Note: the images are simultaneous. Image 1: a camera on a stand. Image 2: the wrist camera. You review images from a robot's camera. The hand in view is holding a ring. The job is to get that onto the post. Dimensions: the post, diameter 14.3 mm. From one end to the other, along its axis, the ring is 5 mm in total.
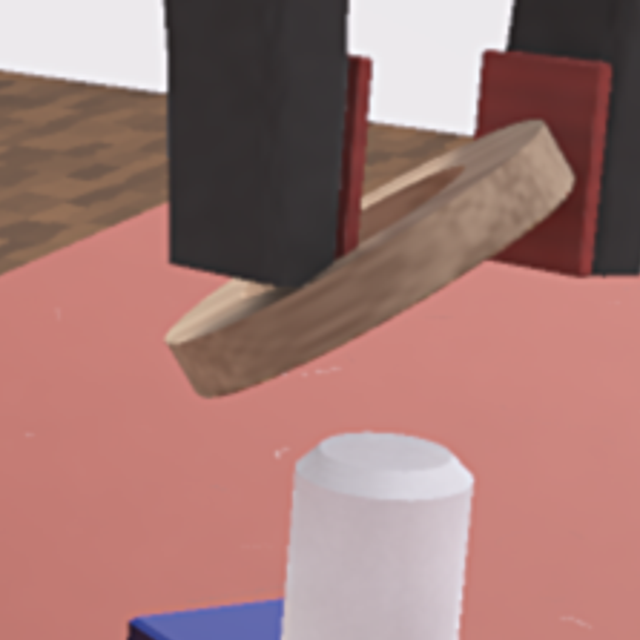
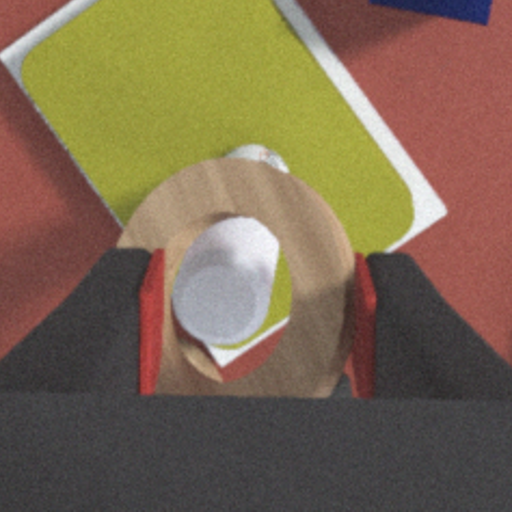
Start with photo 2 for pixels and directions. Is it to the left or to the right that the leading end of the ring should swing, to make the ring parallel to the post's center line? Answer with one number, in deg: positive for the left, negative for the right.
27.5
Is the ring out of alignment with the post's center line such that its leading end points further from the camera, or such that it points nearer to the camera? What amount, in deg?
21.6° further
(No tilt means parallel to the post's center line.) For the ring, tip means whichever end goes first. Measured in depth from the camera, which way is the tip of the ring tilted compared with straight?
Away from the camera
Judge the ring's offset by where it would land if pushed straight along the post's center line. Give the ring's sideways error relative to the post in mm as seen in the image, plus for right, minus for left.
+2 mm
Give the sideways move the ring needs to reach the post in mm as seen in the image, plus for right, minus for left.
-2 mm
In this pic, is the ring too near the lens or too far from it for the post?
Too near
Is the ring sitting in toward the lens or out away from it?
in
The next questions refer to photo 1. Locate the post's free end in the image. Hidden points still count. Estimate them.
(385, 451)
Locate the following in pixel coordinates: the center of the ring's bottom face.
(384, 287)
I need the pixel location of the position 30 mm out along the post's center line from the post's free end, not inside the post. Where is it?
(418, 79)
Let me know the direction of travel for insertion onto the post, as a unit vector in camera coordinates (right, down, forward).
[-0.06, 0.94, 0.33]
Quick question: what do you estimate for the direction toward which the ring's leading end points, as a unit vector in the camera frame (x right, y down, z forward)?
[0.51, 0.84, 0.18]
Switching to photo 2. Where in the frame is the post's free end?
(219, 302)
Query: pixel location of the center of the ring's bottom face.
(237, 298)
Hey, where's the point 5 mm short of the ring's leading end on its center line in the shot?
(220, 294)
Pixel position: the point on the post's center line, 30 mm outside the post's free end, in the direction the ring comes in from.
(187, 413)
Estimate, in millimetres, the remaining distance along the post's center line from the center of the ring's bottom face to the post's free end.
12 mm
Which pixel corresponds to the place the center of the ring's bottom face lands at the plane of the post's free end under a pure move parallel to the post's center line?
(246, 263)
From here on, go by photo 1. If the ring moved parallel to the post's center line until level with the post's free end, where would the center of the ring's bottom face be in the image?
(372, 426)
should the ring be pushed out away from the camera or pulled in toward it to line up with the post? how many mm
pulled in toward the camera, 7 mm
